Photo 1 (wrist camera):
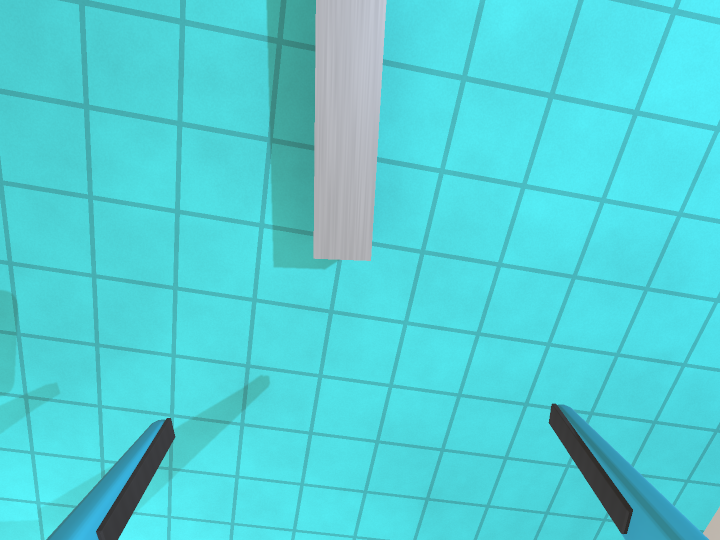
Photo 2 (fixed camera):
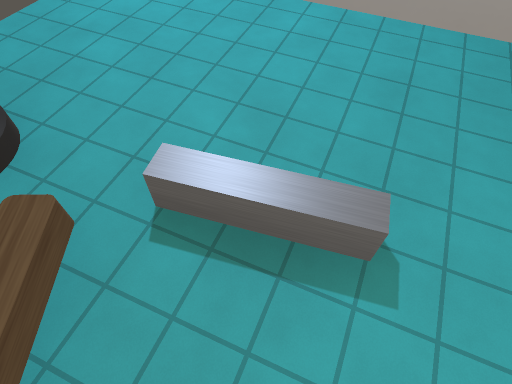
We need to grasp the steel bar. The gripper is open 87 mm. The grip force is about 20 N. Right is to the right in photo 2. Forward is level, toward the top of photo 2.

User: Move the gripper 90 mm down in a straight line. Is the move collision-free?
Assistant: Yes
